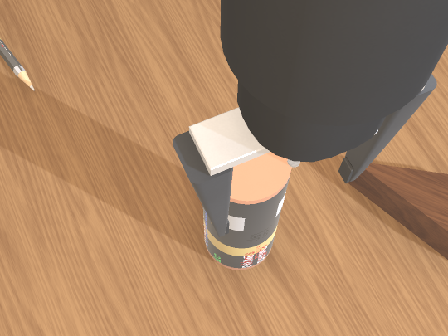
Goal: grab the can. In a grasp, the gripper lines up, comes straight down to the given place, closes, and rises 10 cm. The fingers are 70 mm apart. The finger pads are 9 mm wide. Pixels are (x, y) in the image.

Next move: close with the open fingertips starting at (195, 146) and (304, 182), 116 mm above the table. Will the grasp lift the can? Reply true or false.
true
